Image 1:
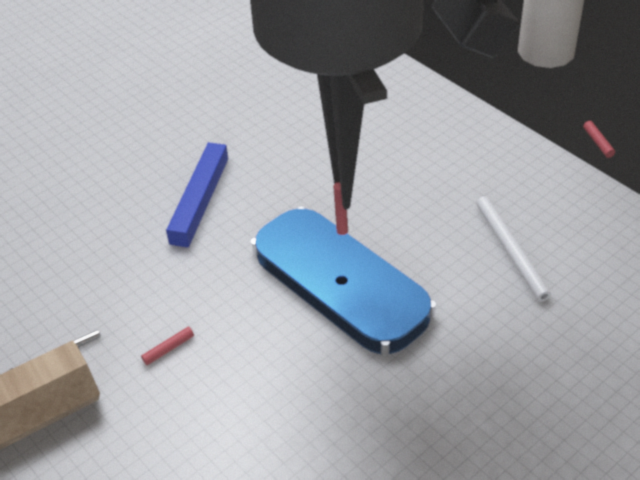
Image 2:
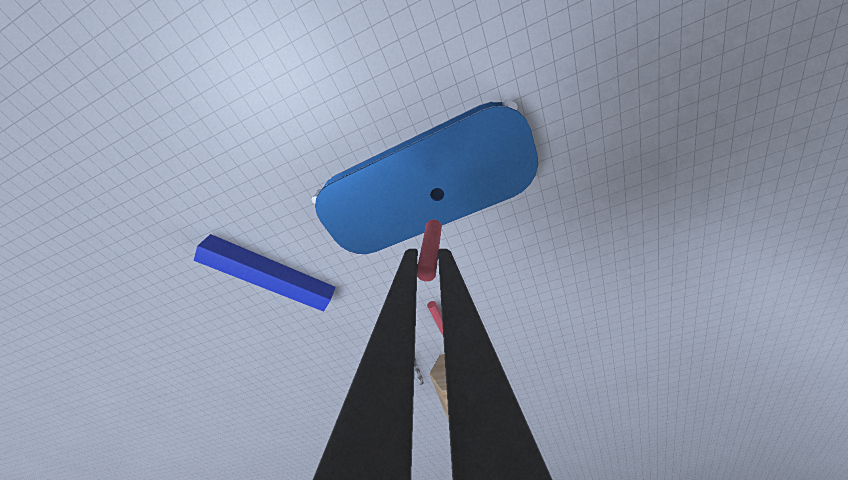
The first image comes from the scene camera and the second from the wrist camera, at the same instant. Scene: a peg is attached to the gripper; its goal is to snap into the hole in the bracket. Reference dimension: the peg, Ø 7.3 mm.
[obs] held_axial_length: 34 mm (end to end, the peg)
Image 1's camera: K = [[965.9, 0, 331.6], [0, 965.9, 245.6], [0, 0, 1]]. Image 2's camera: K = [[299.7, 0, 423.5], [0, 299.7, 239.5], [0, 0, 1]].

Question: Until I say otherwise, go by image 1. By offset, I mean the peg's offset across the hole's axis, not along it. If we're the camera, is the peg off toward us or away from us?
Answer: away from us
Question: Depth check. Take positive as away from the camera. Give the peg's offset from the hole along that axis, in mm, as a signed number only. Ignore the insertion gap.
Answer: +3.8
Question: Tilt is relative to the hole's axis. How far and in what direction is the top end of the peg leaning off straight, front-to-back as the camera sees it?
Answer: 6° away from the camera
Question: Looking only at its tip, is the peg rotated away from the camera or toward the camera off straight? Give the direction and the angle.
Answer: Toward the camera, 6°
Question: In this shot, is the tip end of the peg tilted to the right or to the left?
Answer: It's tilted to the right.
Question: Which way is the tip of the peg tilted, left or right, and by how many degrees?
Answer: Right, 2 degrees
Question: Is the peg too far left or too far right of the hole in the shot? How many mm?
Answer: Right, 1.5 mm
